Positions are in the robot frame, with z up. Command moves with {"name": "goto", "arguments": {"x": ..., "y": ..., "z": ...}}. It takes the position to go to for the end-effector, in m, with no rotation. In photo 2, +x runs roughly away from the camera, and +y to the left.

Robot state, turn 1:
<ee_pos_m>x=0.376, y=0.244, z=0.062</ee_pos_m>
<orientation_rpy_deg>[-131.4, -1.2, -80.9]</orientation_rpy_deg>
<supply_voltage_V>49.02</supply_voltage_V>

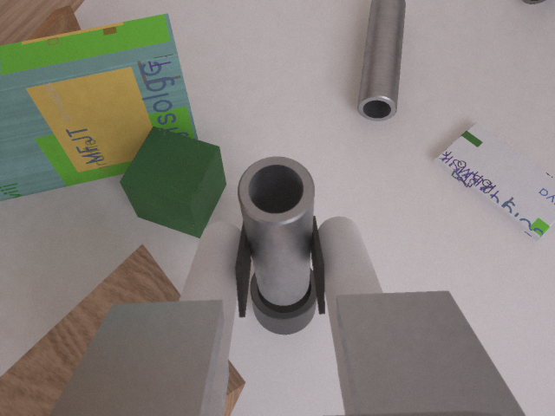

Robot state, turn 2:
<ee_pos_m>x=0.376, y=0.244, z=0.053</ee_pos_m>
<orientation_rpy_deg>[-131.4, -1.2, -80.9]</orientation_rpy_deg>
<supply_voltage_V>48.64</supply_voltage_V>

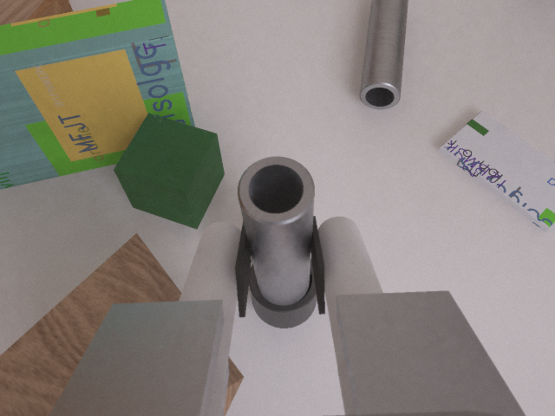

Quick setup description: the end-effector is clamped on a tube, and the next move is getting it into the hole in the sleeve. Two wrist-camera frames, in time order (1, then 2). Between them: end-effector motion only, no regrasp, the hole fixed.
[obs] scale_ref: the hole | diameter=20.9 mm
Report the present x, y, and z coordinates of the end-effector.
x=0.376, y=0.244, z=0.053
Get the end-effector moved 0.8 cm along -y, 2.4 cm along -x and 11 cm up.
{"name": "goto", "arguments": {"x": 0.352, "y": 0.236, "z": 0.163}}
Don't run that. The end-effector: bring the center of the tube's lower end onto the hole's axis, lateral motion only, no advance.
{"name": "goto", "arguments": {"x": 0.378, "y": 0.244, "z": 0.053}}
